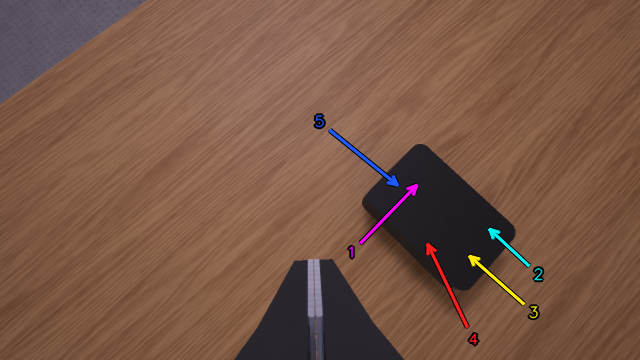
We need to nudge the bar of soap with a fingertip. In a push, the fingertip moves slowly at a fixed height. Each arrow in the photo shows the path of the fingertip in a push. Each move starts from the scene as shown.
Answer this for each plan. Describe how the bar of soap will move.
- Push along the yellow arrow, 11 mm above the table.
It slides along with almost no turn.
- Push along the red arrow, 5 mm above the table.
It slides, and turns clockwise by about 10° (seen from above).
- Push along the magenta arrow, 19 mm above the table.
It slides, and turns clockwise by about 35° (seen from above).
